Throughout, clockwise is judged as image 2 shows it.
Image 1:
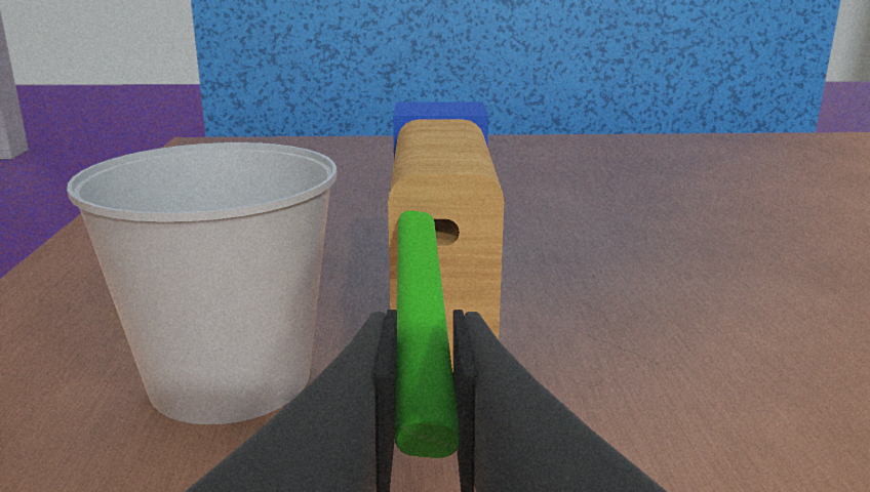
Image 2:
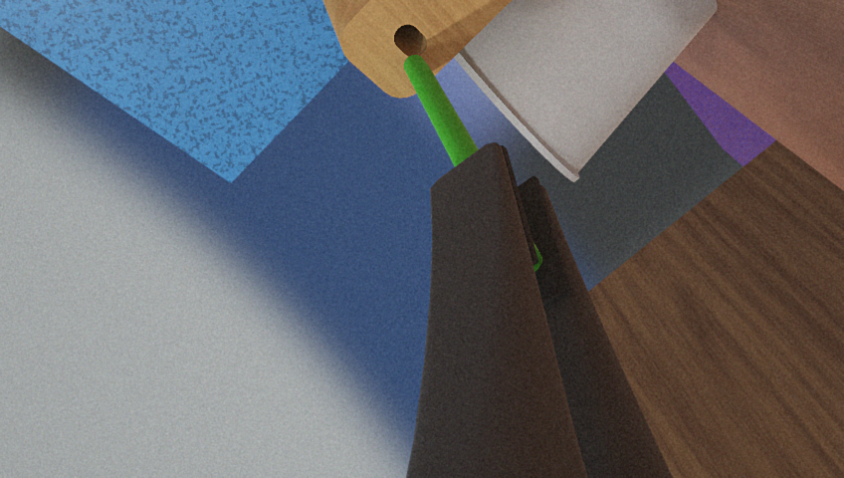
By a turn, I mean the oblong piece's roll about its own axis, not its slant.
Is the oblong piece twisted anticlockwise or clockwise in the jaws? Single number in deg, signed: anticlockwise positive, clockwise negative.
-8
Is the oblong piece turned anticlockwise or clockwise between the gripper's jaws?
Clockwise
